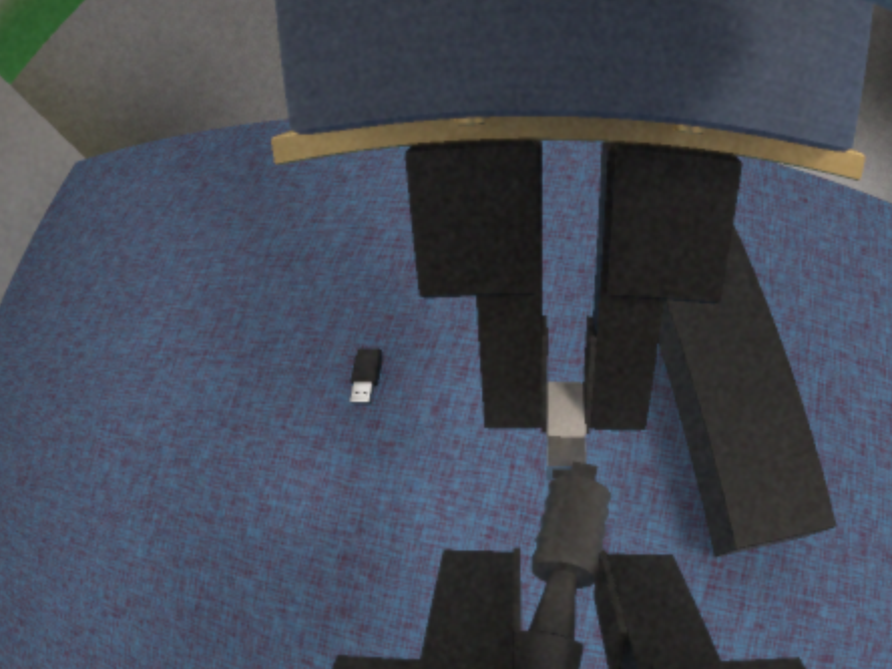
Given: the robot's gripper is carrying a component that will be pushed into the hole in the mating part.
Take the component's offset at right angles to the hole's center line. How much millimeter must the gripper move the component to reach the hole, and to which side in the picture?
4.1 mm to the left

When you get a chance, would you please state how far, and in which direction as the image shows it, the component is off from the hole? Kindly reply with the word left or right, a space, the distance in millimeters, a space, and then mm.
right 4.1 mm

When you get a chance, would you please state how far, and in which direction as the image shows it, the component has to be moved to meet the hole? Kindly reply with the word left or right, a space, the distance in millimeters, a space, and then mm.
left 4.1 mm

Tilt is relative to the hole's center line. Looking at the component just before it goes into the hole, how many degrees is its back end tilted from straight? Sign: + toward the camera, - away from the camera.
+16°

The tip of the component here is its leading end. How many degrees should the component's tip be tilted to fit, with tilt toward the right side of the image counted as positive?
-10°

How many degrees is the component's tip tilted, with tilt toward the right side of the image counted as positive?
10°

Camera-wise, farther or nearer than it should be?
Nearer
